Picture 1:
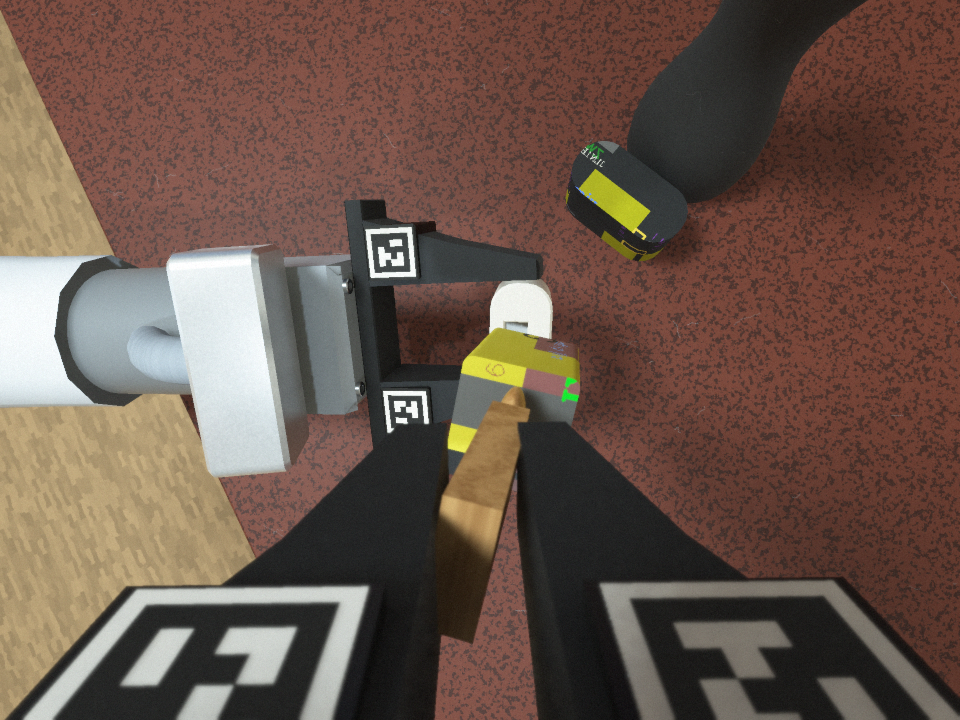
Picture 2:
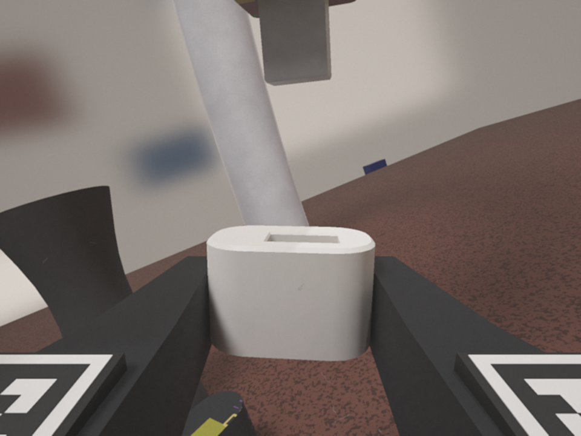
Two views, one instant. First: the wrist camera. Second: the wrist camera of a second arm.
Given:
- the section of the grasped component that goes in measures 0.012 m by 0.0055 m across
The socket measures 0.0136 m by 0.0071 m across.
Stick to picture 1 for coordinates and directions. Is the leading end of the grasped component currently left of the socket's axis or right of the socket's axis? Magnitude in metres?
right, 0.005 m

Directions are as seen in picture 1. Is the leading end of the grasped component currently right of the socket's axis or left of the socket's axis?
right

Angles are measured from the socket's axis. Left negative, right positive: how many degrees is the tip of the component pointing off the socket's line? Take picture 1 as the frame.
4°

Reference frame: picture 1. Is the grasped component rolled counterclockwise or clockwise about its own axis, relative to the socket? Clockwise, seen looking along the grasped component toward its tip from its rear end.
clockwise

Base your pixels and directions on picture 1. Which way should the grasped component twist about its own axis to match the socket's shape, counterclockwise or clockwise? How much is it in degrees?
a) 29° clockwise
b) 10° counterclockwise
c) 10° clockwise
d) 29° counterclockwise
b

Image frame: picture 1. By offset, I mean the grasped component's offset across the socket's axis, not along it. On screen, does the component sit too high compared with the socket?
Yes

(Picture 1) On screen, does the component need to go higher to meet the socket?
No

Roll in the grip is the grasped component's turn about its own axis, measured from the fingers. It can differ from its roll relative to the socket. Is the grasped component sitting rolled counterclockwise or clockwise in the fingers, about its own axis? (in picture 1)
clockwise

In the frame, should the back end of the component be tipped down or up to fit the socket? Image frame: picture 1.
down

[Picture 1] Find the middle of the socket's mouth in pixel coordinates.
(515, 344)

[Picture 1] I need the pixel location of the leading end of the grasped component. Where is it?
(530, 367)

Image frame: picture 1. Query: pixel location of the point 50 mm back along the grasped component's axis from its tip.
(508, 431)

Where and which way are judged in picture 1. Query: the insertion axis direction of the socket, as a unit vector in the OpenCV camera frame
[0.10, -0.28, 0.96]

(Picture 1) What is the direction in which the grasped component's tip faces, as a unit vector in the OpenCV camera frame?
[0.16, -0.20, 0.97]

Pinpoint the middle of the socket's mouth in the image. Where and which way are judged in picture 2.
(303, 237)

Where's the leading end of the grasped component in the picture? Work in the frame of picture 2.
(298, 81)

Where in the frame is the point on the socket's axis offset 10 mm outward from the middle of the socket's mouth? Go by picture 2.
(304, 185)

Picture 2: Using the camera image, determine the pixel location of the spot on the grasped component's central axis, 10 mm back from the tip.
(295, 23)

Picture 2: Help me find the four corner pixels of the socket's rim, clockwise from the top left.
(270, 232), (338, 234), (340, 242), (265, 241)

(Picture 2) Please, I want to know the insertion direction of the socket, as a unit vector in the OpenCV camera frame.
[-0.01, 0.98, 0.18]

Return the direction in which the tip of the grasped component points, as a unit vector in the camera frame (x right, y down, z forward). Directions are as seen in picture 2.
[0.07, 0.97, 0.24]

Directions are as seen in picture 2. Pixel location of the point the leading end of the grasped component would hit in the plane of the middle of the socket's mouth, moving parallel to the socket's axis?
(297, 231)

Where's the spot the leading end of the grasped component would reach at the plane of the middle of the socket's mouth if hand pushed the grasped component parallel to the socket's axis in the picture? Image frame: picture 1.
(531, 340)

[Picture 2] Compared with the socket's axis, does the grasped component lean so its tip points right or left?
right

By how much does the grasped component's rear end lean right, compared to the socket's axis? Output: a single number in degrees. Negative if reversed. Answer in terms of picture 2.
-5
